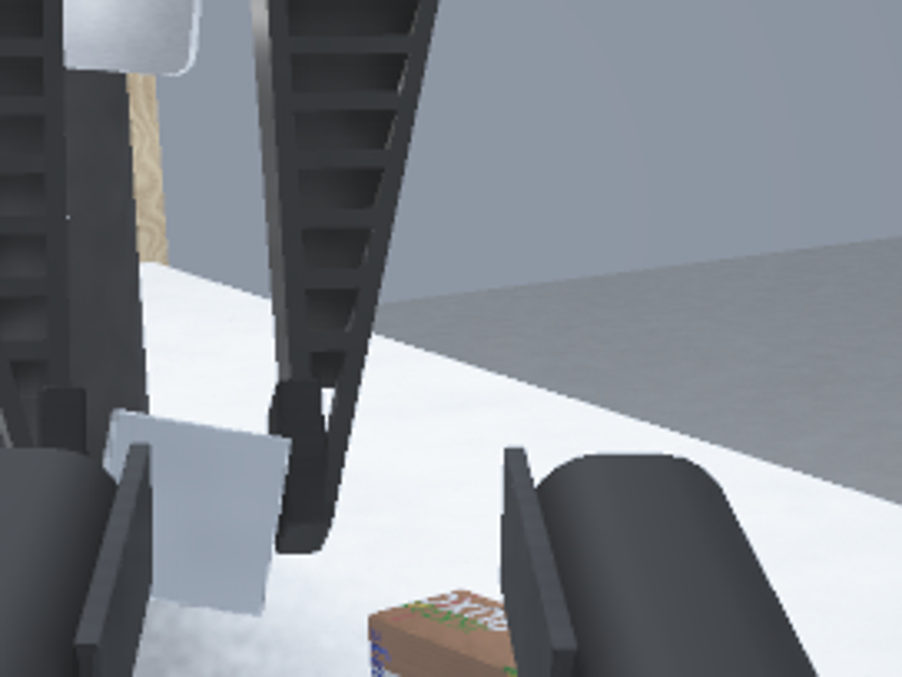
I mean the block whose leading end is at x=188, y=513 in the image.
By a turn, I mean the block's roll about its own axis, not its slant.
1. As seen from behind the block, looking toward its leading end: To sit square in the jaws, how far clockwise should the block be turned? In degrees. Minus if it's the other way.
12
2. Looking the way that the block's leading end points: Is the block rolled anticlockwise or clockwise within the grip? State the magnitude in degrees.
Anticlockwise, 12°
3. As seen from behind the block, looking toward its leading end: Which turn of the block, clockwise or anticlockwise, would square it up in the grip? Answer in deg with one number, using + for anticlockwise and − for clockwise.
-12
